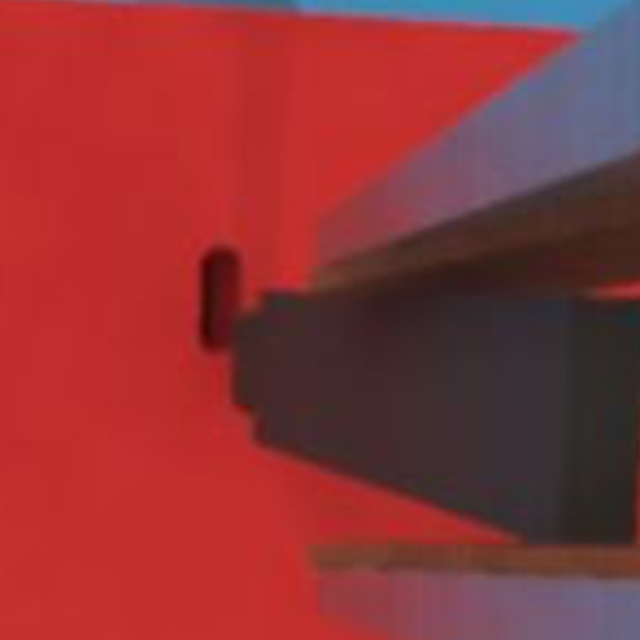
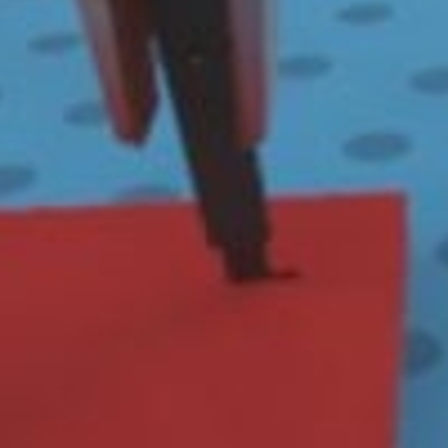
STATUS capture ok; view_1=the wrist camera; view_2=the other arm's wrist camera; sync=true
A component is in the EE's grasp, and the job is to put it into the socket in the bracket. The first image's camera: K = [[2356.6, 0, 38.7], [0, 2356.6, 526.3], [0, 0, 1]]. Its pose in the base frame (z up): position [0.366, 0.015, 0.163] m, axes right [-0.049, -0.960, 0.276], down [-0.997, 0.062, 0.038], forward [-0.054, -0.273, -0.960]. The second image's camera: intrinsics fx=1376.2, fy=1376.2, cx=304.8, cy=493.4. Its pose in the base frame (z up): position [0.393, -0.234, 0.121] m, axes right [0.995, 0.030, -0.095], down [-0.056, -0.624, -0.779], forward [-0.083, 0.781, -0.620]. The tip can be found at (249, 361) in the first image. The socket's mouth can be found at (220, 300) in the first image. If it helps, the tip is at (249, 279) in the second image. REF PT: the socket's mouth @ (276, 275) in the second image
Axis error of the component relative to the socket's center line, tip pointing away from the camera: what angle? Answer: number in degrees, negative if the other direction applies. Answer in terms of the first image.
4
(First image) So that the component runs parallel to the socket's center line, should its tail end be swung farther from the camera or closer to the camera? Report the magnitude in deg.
4° farther
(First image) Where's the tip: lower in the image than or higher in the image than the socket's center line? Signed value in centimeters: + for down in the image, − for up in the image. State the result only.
0.43
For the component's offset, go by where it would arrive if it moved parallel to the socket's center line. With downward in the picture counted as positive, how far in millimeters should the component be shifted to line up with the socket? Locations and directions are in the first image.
-4.3 mm
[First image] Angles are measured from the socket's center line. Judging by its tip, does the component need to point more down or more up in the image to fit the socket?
down
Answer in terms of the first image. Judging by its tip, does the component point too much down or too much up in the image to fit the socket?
up
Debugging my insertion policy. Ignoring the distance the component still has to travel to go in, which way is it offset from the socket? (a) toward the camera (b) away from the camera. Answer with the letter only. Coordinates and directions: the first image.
b
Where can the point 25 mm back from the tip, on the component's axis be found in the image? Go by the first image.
(383, 385)
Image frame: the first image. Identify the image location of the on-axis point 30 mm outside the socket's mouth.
(409, 271)
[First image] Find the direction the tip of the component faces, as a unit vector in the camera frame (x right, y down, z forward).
[-0.22, -0.12, 0.97]
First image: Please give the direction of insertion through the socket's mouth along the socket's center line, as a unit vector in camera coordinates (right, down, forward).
[-0.28, -0.04, 0.96]
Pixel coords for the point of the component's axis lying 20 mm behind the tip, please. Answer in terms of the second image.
(223, 160)
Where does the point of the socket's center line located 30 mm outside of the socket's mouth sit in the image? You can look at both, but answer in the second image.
(254, 94)
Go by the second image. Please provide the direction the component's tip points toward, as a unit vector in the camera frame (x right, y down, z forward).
[0.17, 0.81, 0.56]
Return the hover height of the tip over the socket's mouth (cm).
0.05
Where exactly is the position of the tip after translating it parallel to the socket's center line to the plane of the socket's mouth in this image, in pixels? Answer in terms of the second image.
(249, 282)
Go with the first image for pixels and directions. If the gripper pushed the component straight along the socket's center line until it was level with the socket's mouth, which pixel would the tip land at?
(247, 362)
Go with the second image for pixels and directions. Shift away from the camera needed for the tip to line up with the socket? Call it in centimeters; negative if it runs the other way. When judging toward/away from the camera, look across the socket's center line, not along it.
0.12
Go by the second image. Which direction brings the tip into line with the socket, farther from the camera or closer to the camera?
Farther
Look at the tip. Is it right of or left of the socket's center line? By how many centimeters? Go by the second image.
0.44 cm left
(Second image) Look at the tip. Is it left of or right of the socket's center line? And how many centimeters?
0.44 cm left
